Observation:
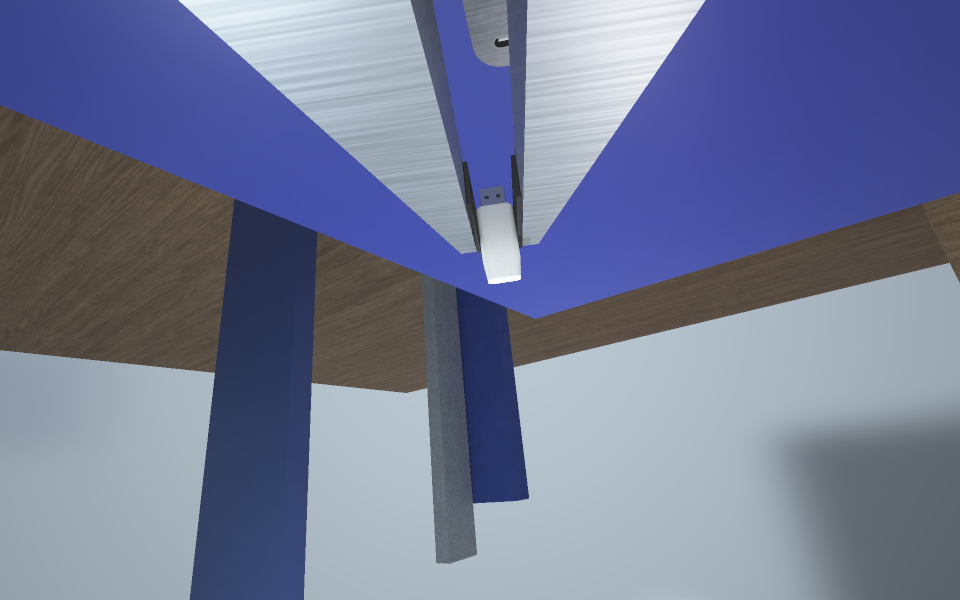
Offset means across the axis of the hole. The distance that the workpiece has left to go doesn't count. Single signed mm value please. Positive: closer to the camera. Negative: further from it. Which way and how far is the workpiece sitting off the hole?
-33.5

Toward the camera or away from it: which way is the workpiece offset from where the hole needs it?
Away

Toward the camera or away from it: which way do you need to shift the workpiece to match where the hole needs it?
Toward

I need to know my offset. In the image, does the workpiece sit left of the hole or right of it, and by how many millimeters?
Left of it, 11.5 mm

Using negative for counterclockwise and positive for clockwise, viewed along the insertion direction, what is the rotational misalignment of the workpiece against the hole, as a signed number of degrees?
+5°

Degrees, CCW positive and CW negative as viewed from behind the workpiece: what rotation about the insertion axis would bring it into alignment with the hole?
5°

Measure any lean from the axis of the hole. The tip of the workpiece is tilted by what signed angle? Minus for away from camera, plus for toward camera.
+8°
